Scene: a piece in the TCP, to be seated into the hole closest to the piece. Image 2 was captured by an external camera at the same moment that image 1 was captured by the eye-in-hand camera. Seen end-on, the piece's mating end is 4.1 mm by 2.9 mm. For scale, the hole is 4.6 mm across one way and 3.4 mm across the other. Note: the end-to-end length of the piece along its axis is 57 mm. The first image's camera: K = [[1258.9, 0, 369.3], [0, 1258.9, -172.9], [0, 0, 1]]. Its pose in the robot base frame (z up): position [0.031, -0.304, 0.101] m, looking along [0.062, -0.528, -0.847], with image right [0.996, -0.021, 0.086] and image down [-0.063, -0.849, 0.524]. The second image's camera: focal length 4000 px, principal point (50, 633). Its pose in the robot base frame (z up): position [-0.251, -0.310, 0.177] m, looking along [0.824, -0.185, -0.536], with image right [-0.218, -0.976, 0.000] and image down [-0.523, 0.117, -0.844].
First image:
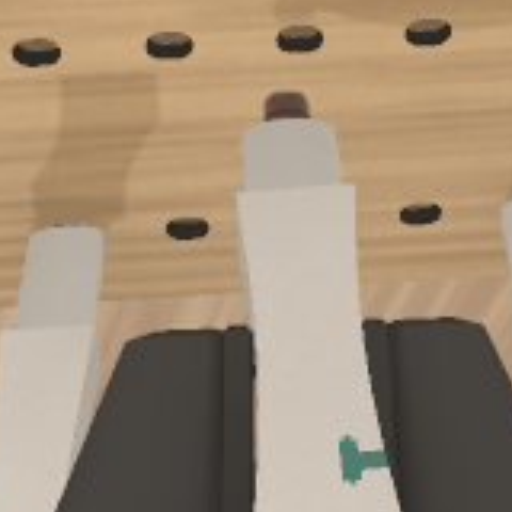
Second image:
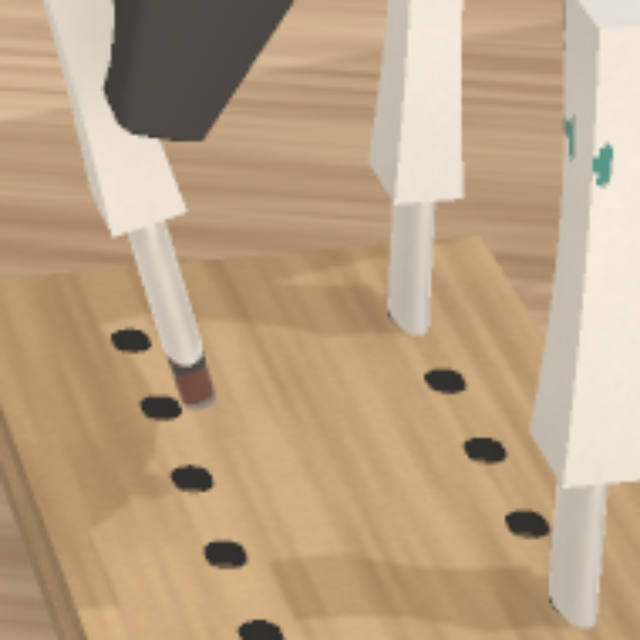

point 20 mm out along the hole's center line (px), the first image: (309, 199)
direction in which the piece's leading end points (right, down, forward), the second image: [0.27, 0.80, 0.54]
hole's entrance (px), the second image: (192, 479)
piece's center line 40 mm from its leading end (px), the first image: (315, 423)
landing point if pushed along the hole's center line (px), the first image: (283, 40)
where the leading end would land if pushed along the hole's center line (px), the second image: (196, 488)
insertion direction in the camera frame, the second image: [0.00, 0.84, 0.54]

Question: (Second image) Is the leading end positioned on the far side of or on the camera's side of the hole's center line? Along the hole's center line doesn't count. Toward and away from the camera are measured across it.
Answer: camera's side

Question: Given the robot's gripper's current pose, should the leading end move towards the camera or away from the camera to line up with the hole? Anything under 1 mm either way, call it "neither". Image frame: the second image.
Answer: away
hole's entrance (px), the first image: (299, 39)
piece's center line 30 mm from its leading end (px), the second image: (101, 81)
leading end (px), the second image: (198, 397)

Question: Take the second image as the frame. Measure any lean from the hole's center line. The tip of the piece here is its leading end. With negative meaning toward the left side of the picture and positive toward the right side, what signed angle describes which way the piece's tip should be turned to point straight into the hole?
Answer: -16°

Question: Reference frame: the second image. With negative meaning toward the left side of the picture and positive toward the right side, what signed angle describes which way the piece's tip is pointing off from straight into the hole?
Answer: +16°

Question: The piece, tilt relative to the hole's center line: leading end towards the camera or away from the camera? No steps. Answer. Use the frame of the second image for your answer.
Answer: away

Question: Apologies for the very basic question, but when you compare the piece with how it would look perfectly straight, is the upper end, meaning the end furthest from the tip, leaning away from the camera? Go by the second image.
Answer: No
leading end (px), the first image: (285, 104)

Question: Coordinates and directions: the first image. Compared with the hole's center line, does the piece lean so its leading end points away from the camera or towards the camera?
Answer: away

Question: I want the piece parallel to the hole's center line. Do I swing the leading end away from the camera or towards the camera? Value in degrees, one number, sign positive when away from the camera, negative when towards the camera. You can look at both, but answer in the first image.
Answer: -16
